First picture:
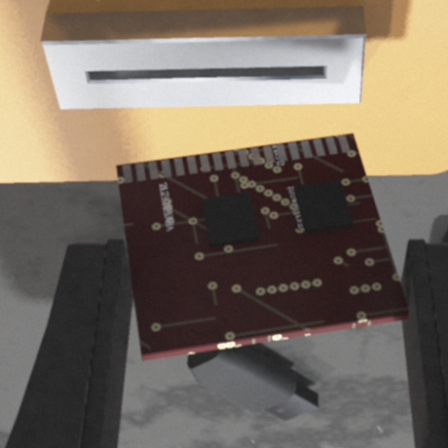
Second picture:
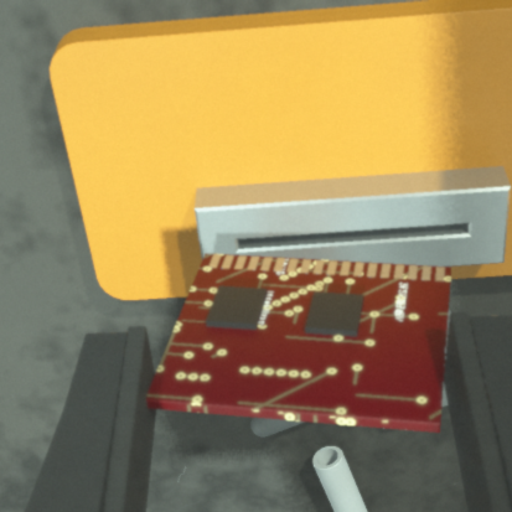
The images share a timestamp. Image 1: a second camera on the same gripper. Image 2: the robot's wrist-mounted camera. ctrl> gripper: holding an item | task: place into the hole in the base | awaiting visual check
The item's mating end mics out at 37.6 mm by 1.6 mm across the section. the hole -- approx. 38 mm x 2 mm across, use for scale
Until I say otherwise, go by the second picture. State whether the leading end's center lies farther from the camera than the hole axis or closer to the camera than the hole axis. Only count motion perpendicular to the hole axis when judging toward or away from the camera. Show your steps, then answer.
The second picture: leading end at (326, 263), hole at (352, 237)
The first picture: leading end at (236, 151), hole at (206, 74)
Let g be the gap along the axis, d the offset away from the second picture's camera, and s the offset to the right in the second picture
s ≈ -4.6 mm
In the second picture it looks 3.4 mm out along the axis: 0.54 g + 0.84 d + 0.02 s = 3.4
In the first picture it looks 11.4 mm out along the axis: 0.69 g - 0.72 d + 0.12 s = 11.4
Solving: g = 13.0 mm, d = -4.2 mm
=> closer
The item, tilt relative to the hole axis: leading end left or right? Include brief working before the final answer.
Leading end at (326, 263)
30 mm back along its center line: (295, 392)
If it were straight, that would be at (336, 394)
The difference has a component of 41.2 px left
At about 7.73 px/mm, that's 41.2 / 7.73 = 5.3 mm
Its back end leans asin(5.3 / 30) = 10° that way, so its leading end points right
=> right
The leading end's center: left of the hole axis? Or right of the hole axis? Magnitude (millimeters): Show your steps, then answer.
Leading end at (326, 263), hole at (352, 237)
Gap along the axis ≈ 12.9 mm
Pushed straight in, it lands at (322, 218)
Its miss has a component of 28.2 px left
Scale that way ≈ 6.15 px/mm
Offset = 28.2 / 6.15 = 4.6 mm
=> 4.6 mm left
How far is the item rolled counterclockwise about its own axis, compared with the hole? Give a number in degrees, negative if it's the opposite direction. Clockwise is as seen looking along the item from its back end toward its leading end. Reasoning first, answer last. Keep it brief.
Across its leading end, its midline runs from (206, 256) to (451, 270)
Matched to the hole, that would run from (206, 259) to (451, 267)
So it's rolled about 2° clockwise
=> -2
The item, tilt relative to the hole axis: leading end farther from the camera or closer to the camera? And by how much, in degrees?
1° farther
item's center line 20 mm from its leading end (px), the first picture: (258, 252)
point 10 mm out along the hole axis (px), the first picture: (204, 120)
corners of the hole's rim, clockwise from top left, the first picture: (87, 72), (324, 67), (324, 77), (89, 82)
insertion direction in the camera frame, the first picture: [0.00, -0.83, 0.56]
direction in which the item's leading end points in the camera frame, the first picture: [-0.18, -0.82, 0.54]
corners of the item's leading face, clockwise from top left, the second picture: (205, 252), (451, 266), (450, 275), (206, 261)
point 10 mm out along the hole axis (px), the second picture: (357, 272)
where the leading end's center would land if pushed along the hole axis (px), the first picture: (237, 92)
